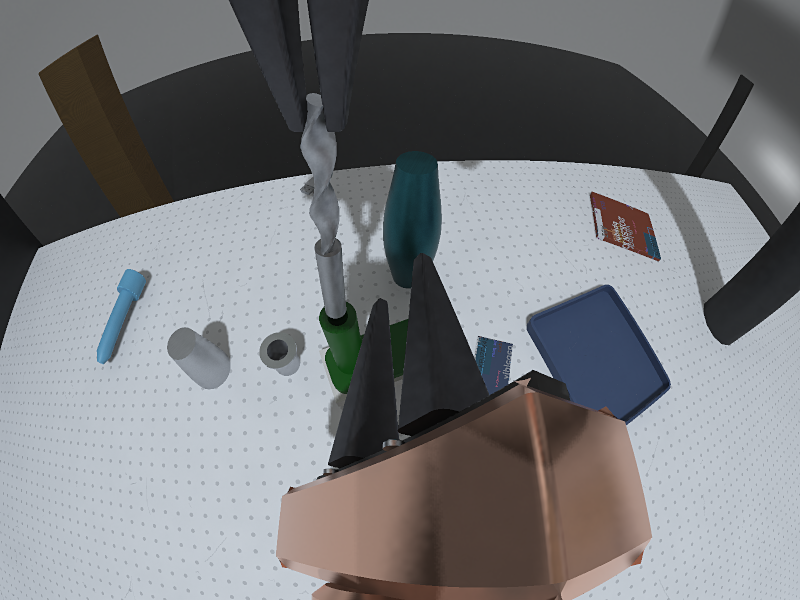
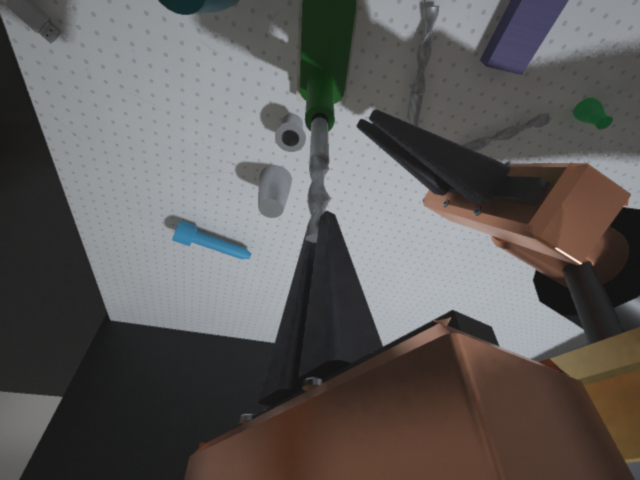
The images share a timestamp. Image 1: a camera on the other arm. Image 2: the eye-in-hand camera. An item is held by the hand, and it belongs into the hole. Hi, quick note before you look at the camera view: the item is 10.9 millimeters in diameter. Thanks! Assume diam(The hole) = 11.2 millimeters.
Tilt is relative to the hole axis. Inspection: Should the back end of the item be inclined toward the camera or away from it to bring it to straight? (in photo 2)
The back end should be inclined 4.1° away from the camera.
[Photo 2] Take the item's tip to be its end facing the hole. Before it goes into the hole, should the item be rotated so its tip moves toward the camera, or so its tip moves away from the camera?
It should be rotated so its tip moves toward the camera.
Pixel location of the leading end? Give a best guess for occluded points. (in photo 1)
x=335, y=310
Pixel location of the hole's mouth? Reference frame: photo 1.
x=337, y=316
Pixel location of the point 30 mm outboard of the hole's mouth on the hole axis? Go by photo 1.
x=328, y=284
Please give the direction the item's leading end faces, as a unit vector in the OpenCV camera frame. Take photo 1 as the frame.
[-0.09, 0.55, 0.83]
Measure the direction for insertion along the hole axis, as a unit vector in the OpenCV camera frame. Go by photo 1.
[-0.02, 0.52, 0.85]
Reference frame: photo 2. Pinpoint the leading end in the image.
x=319, y=125
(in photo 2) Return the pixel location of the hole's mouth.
x=319, y=120
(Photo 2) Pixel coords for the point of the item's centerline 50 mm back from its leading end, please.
x=319, y=163
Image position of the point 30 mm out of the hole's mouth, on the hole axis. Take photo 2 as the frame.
x=319, y=143
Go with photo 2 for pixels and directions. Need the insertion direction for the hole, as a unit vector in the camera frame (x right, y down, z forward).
[0.00, -0.73, 0.68]
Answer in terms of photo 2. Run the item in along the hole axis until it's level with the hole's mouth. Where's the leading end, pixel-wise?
x=319, y=120
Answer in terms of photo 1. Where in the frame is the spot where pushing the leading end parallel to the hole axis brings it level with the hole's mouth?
x=337, y=316
